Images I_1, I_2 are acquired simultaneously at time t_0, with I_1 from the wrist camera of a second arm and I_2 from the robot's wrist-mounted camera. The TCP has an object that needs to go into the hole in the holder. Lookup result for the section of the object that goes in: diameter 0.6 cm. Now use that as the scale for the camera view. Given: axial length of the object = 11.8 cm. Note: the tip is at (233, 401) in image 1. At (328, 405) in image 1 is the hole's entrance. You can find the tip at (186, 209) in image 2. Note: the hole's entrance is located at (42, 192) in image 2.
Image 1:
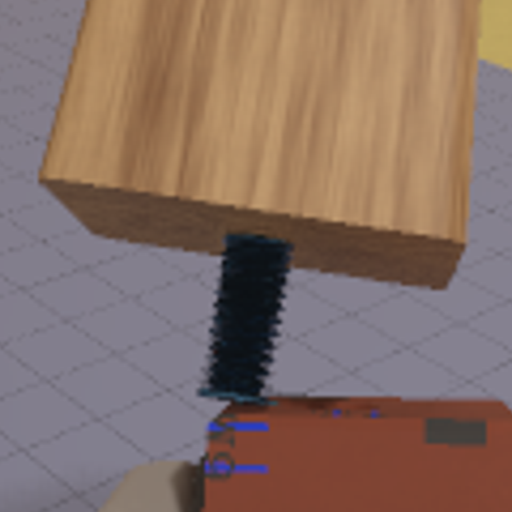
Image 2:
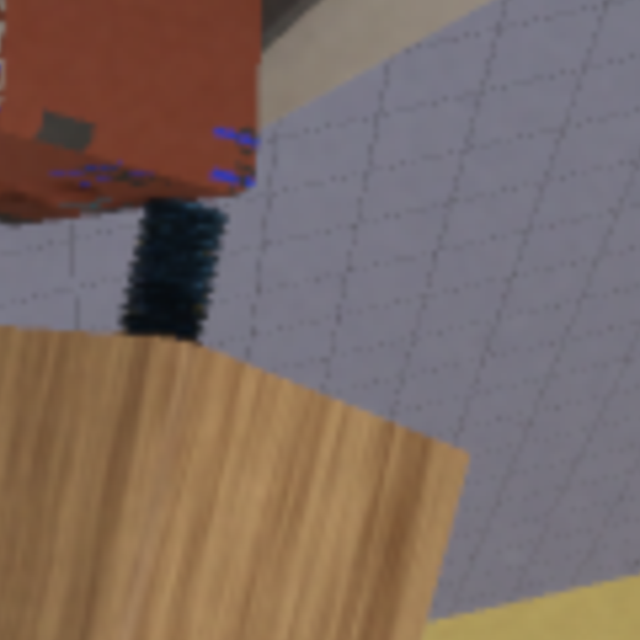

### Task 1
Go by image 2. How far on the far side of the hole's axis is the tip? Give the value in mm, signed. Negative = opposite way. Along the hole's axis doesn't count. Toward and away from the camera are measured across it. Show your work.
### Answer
Image 2: tip at (186, 209), hole at (42, 192)
Image 1: tip at (233, 401), hole at (328, 405)
Let g be the gap along the axis, d the offset away from image 2's camera, and s the offset to the right in image 2
s ≈ 9.6 mm
In image 2 it looks 0.8 mm out along the axis: 0.98 g + 0.2 d - 0.01 s = 0.8
In image 1 it looks -7.3 mm across the axis (right is positive): -0.74 d - 0.67 s = -7.3
Solving: g = 0.7 mm, d = 1.2 mm
Final answer: 1.2
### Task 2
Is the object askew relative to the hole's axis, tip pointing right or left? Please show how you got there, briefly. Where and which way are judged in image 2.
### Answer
Tip at (186, 209)
20 mm back along its center line: (123, 501)
If it were straight, that would be at (176, 509)
The difference has a component of 52.8 px left
At about 15.41 px/mm, that's 52.8 / 15.41 = 3.4 mm
Its back end leans asin(3.4 / 20) = 10° that way, so its tip points right
Final answer: Right
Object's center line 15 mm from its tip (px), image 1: (265, 201)
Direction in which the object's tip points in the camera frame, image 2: [0.22, -0.97, 0.11]
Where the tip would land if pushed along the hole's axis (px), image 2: (186, 199)
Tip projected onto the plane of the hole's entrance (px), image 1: (233, 410)
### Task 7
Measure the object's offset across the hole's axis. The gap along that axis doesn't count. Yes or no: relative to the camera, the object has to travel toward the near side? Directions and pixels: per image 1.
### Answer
No
